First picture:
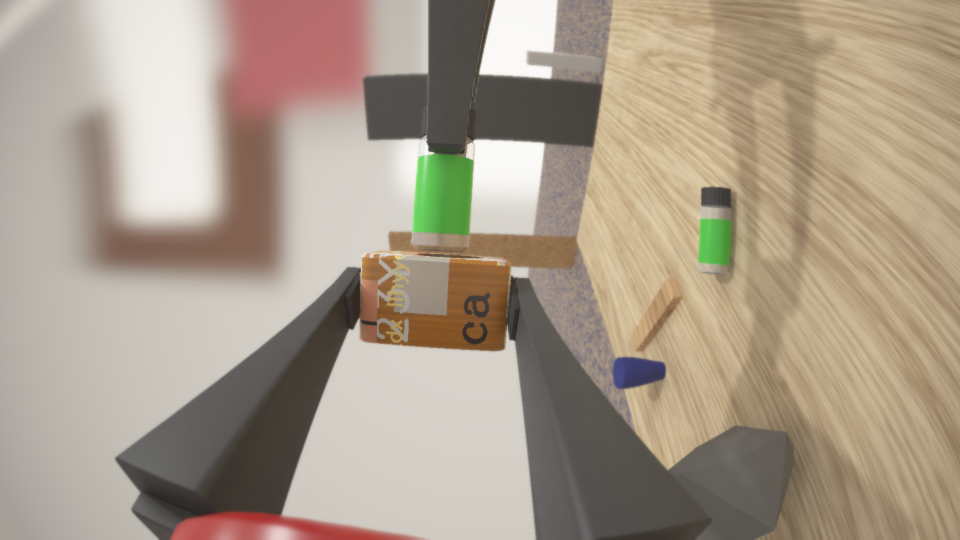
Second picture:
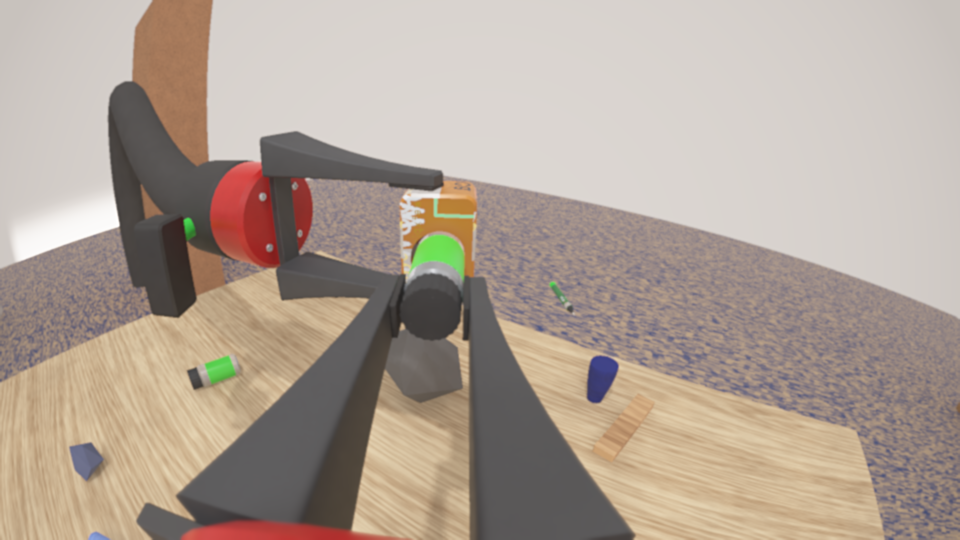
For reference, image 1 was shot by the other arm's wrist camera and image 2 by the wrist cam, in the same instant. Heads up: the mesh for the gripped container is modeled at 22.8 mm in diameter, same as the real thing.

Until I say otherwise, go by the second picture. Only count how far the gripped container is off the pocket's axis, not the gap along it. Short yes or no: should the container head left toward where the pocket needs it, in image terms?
Yes
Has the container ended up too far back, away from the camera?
No
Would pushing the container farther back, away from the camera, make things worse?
No
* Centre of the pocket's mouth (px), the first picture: (450, 256)
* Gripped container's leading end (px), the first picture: (439, 250)
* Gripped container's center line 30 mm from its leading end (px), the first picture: (444, 175)
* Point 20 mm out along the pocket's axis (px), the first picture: (453, 205)
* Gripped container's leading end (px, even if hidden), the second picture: (440, 252)
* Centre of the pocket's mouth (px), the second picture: (437, 259)
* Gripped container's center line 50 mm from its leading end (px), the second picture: (432, 304)
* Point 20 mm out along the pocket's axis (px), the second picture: (434, 276)
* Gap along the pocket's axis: 1.8 mm
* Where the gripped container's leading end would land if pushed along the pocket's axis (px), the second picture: (440, 251)
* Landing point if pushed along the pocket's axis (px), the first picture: (439, 255)
